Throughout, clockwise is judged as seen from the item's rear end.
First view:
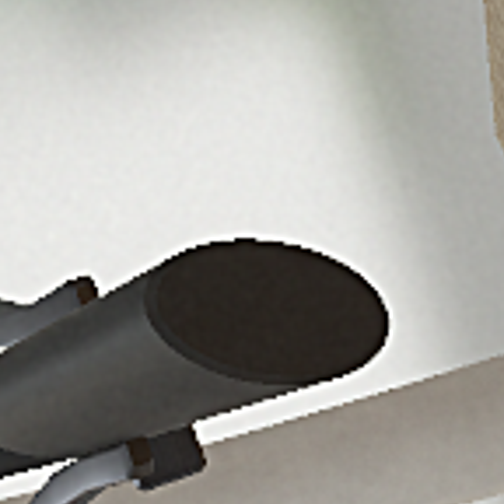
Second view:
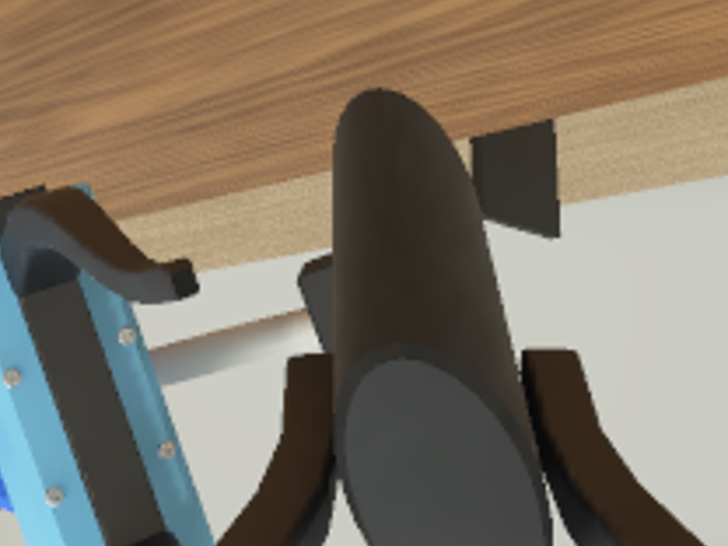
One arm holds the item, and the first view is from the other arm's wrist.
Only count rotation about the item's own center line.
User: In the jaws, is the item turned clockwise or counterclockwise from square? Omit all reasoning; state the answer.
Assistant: Counterclockwise
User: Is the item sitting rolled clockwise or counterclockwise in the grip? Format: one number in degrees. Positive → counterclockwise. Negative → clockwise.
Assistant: 18.3
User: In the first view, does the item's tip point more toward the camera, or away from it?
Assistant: Toward
